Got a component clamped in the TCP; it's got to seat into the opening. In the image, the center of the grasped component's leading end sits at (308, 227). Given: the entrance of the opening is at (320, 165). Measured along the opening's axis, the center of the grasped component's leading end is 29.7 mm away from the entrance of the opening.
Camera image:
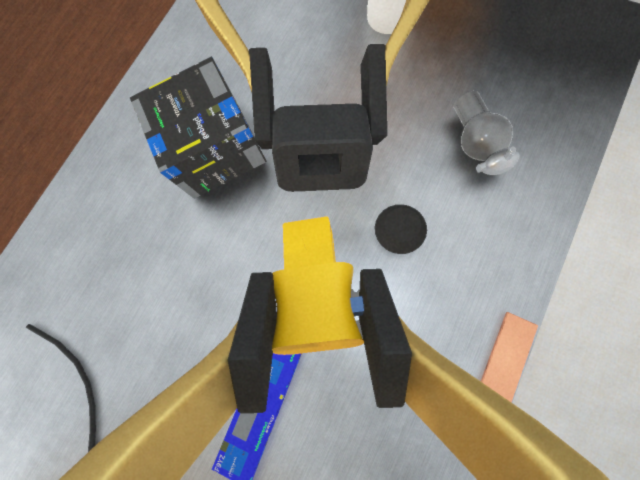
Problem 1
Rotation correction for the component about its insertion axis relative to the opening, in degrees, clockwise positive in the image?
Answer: +9.0
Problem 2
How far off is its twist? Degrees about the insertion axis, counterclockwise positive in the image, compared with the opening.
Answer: +9.0
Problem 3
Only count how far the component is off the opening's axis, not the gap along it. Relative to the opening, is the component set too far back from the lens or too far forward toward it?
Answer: Too far forward toward the lens, 2 mm.
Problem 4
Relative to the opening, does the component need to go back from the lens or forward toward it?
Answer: Back from the lens, 2 mm.
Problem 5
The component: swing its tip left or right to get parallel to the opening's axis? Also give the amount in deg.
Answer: right, 1.4 degrees
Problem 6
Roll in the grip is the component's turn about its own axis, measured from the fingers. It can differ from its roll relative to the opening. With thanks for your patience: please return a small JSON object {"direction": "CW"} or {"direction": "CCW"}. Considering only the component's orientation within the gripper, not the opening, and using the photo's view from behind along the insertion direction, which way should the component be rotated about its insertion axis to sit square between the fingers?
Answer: {"direction": "CW"}
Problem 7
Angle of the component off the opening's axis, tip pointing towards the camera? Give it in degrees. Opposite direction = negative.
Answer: -1.7
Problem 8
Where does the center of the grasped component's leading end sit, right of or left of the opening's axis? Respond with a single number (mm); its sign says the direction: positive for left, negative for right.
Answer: 6
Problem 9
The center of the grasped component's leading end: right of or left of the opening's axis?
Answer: left
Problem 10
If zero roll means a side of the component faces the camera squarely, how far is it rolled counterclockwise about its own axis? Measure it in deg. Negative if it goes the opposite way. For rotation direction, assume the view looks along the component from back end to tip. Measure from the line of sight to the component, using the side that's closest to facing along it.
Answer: 8.3
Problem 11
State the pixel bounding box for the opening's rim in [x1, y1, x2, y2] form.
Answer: [297, 153, 342, 175]
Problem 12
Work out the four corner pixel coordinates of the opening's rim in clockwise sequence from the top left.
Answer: (297, 155), (342, 153), (340, 174), (299, 175)
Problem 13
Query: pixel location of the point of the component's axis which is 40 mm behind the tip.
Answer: (317, 341)
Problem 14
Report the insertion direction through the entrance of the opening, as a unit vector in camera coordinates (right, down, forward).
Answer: [-0.06, -0.89, 0.45]
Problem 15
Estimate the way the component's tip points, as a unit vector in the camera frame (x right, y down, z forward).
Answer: [-0.08, -0.87, 0.48]
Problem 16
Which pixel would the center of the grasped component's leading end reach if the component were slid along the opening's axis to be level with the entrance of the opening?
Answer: (305, 162)
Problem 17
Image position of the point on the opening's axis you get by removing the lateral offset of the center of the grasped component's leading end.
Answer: (324, 229)
